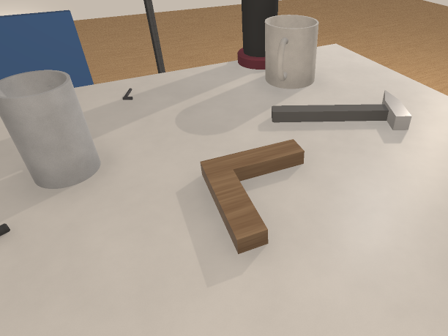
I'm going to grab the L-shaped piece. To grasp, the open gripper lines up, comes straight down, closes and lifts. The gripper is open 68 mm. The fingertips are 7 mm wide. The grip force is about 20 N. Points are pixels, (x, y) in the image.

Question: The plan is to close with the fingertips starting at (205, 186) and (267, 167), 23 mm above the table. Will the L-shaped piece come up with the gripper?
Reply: No
